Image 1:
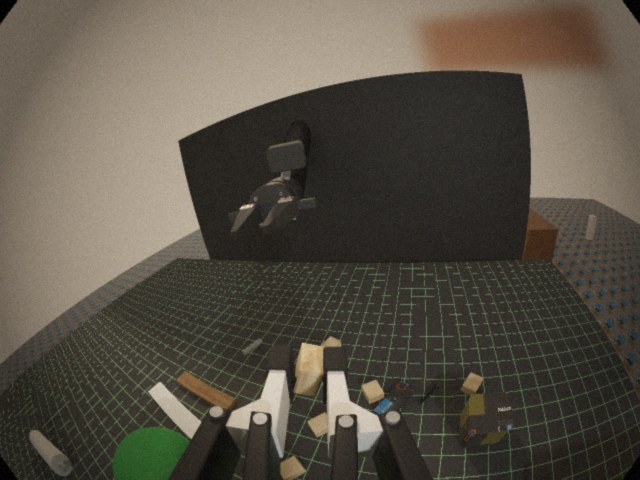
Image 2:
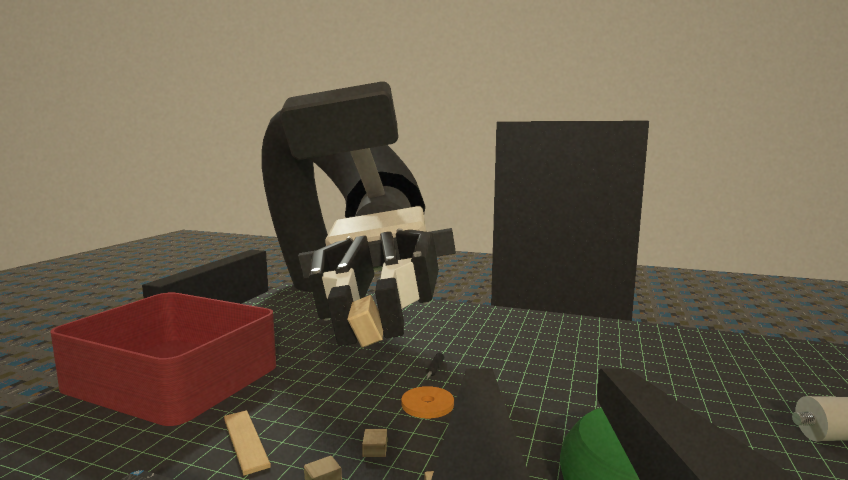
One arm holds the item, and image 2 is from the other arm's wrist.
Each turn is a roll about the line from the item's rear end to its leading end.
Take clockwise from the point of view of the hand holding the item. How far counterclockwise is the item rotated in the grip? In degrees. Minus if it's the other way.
-13
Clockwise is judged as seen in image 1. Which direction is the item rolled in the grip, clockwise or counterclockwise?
clockwise
